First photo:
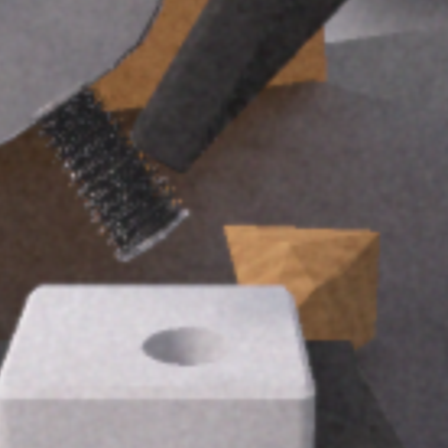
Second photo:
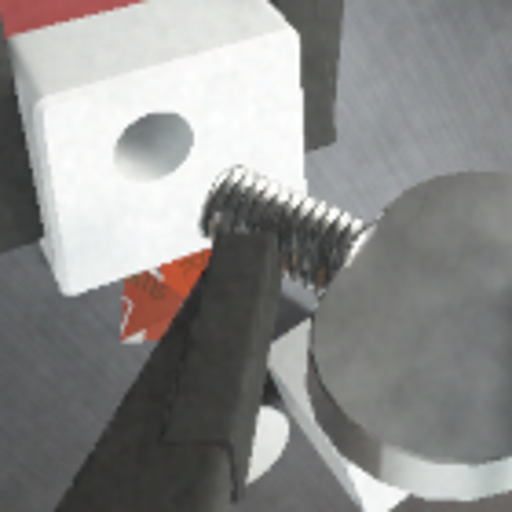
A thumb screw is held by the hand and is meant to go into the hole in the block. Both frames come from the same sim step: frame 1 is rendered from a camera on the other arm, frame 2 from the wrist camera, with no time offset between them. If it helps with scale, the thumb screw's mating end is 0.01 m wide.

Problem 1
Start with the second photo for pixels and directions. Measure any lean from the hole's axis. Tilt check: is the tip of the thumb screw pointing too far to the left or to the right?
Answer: left
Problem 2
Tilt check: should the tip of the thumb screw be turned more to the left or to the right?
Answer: right
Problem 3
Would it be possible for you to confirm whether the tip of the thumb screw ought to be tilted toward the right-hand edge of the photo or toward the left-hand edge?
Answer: It ought to be tilted toward the right-hand edge.
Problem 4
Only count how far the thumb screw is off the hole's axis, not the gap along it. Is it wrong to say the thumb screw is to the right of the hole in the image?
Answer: No
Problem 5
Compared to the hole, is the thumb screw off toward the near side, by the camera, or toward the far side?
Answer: Toward the far side, 2.3 mm.
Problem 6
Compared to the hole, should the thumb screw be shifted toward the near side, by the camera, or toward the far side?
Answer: Toward the near side, 2.3 mm.
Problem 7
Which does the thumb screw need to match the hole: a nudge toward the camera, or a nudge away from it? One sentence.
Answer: It needs a nudge toward the camera.
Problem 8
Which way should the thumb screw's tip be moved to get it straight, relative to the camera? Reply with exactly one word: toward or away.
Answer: away
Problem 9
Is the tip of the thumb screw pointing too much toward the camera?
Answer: Yes
